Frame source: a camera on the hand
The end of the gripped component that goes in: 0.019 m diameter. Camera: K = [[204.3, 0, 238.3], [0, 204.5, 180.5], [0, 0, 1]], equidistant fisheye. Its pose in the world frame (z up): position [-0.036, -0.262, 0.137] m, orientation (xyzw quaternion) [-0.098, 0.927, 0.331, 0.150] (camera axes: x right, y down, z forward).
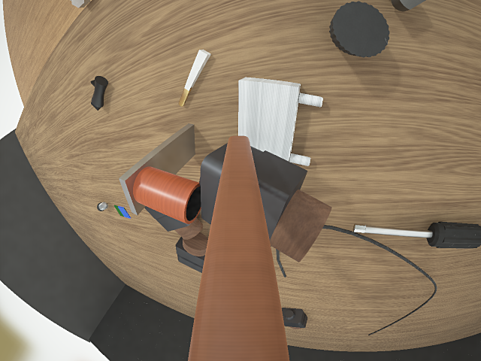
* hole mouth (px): (195, 203)
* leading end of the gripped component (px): (208, 175)
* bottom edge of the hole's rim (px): (189, 220)
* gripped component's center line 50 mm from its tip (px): (288, 221)
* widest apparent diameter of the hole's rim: 35 px
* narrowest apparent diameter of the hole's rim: 13 px
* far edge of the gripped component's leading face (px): (214, 178)
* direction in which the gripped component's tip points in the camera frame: [-0.81, -0.45, 0.37]
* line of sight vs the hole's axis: 68°
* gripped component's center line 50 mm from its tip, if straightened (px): (296, 202)
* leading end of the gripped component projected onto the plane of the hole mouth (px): (204, 174)
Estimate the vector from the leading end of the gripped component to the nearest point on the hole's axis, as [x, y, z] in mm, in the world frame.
[0.0, 11.9, 12.8]
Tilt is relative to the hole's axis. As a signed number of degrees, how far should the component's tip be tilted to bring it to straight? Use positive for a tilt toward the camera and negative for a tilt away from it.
+9°
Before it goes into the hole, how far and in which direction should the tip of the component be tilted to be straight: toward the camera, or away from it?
9° toward the camera
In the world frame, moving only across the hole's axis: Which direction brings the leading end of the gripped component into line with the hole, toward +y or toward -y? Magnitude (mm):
+y, 12 mm
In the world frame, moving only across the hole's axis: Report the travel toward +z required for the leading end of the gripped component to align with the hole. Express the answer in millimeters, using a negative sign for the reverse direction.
13
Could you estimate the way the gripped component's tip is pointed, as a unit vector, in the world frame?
[0.97, -0.03, -0.26]
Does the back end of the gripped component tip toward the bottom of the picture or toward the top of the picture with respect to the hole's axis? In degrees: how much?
down, 12°
